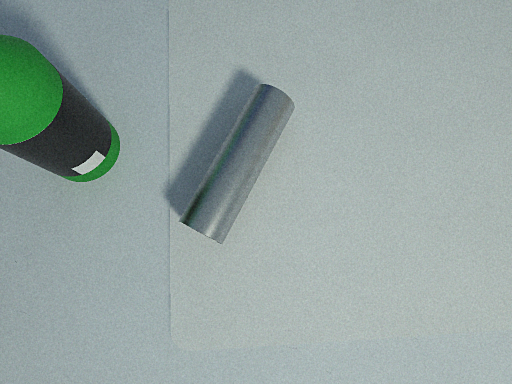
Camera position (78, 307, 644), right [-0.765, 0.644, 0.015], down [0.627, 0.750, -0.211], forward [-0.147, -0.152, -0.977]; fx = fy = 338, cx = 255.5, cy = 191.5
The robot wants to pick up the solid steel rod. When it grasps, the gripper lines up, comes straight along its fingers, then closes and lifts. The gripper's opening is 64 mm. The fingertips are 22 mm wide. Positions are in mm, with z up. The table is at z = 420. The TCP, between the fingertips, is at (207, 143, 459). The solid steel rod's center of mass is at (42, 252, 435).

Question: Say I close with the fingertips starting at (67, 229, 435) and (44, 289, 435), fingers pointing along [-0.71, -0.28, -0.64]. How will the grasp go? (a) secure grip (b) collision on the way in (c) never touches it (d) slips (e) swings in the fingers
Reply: a
